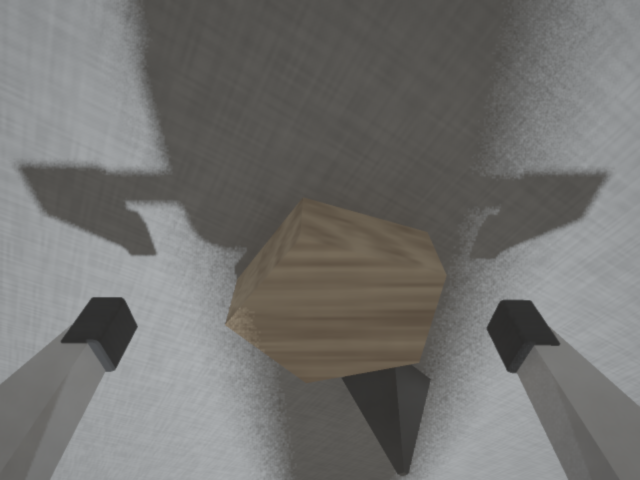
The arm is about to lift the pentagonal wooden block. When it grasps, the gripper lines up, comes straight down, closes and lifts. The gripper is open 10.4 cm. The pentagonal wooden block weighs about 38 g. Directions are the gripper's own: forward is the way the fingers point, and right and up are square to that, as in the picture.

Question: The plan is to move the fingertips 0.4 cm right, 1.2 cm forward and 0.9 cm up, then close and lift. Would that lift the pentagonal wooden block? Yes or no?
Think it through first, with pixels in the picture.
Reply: Open fingertips: (154, 260) and (499, 263)
Their height above the table: 1.2 cm
Way in: clear.
The fingers overlap it by 0.8 cm from their tips.
Width at the pads: 5.4 cm
Once gripped, the pads press on it about 20° from head-on.
Weight: about 38 g
Center of mass: (337, 300), 2.0 cm horizontally from the middle of where it's gripped
The pads can hold that.
Answer: Yes
